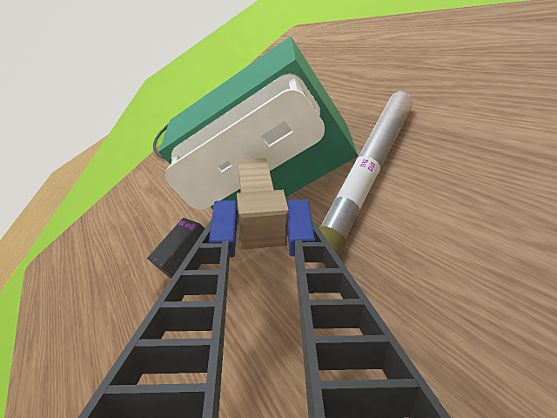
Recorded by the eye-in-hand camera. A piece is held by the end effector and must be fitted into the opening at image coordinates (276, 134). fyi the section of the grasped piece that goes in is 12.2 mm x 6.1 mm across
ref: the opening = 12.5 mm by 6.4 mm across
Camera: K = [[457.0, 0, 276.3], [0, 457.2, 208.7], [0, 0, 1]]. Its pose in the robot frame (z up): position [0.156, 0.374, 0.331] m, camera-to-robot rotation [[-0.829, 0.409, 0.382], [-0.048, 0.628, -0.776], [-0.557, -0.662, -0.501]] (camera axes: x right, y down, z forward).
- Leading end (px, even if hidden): (251, 163)
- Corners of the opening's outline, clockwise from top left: (260, 136), (285, 120), (293, 132), (268, 146)
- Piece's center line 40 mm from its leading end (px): (262, 224)
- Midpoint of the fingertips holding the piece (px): (261, 207)
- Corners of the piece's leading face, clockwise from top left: (239, 160), (264, 158), (264, 167), (239, 168)
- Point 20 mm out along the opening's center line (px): (278, 157)
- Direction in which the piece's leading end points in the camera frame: [-0.14, -0.63, 0.77]
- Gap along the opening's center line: 0.68 cm
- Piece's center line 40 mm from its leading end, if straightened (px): (250, 220)
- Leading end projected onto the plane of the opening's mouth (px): (252, 155)
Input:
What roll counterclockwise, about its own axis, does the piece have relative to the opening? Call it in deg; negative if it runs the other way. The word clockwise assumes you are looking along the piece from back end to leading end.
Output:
-35
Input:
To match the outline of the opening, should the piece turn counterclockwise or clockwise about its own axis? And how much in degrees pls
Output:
Counterclockwise, 35°
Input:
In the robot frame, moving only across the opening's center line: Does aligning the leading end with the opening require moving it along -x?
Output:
Yes
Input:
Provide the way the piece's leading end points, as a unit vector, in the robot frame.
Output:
[0.15, -0.98, 0.11]
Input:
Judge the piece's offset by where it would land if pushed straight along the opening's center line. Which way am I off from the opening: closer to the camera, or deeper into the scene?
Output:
Deeper into the scene.
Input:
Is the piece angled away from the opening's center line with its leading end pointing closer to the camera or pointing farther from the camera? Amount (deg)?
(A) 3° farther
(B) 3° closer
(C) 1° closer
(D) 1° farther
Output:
B
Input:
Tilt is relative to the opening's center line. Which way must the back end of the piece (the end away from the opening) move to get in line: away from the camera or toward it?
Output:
Toward it
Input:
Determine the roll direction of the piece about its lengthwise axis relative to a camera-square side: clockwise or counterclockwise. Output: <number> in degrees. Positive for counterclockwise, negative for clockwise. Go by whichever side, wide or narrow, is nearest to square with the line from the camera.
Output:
-8
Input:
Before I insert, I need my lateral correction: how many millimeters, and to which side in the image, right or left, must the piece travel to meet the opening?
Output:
10.9 mm, right
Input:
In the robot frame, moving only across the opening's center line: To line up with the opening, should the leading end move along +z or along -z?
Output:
+z
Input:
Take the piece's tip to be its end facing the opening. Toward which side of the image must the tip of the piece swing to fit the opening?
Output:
Right
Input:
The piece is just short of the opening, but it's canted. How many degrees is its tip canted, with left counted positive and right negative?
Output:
+6°
